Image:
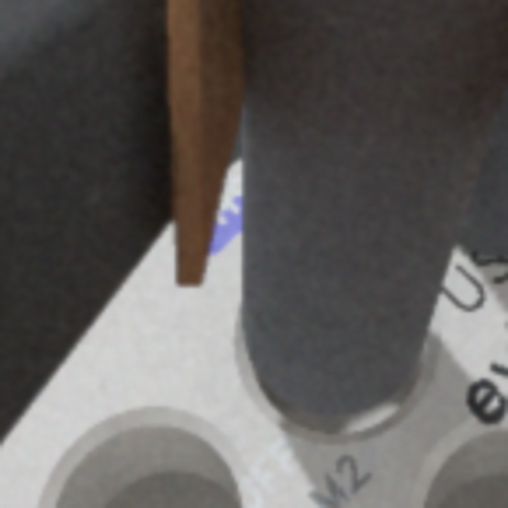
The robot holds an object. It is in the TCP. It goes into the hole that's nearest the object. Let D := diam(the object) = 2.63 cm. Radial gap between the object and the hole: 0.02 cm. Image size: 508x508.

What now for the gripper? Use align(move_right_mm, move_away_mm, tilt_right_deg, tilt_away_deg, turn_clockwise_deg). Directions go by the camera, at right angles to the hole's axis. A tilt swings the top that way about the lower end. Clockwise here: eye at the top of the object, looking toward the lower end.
align(0.2, 1.1, -4, 2, 0)
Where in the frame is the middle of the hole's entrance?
(337, 334)
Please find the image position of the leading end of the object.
(334, 317)
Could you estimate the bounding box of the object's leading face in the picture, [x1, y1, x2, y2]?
[242, 226, 426, 415]
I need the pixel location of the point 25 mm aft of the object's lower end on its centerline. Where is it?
(344, 257)
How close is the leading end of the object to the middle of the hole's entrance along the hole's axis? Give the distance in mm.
11 mm
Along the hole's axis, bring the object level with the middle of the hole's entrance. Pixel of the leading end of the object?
(336, 342)
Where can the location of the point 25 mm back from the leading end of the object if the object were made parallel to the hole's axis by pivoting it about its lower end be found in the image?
(329, 252)
